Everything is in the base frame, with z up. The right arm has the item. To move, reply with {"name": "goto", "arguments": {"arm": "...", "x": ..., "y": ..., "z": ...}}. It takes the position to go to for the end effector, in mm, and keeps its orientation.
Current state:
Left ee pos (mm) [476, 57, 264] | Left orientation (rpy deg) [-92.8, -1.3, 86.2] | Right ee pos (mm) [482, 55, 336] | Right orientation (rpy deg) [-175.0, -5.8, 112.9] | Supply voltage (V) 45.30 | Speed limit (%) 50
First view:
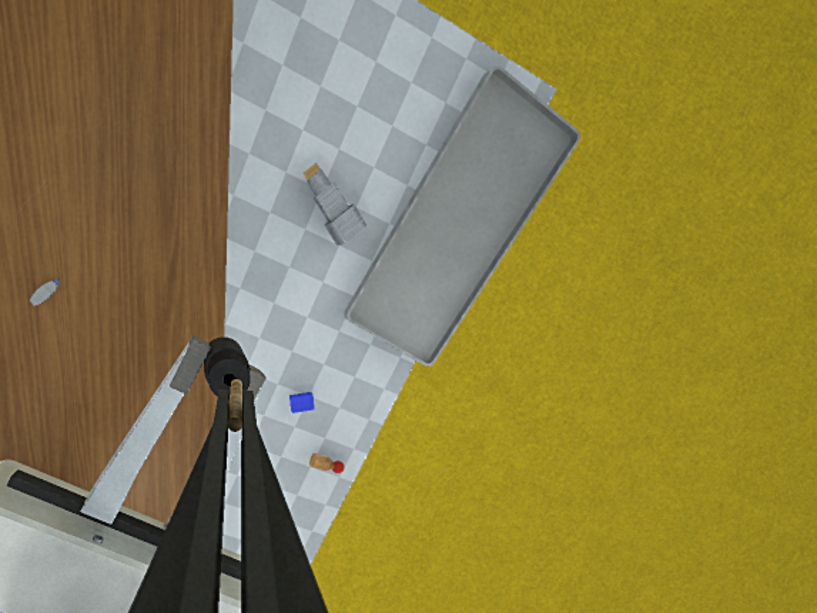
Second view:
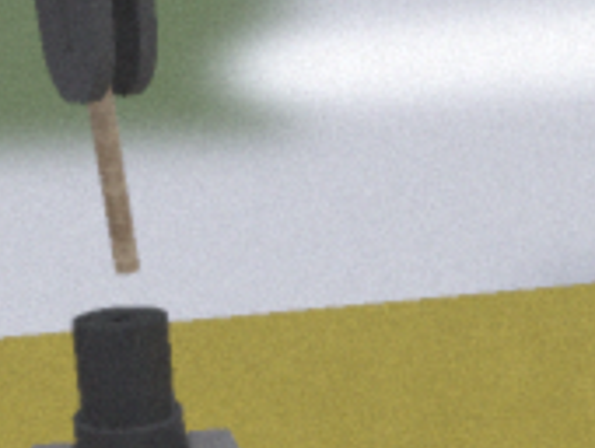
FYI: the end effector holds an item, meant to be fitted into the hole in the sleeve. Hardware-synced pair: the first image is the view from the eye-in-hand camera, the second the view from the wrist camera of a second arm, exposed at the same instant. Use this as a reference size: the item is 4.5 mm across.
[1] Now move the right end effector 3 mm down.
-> {"name": "goto", "arguments": {"arm": "right", "x": 482, "y": 55, "z": 333}}
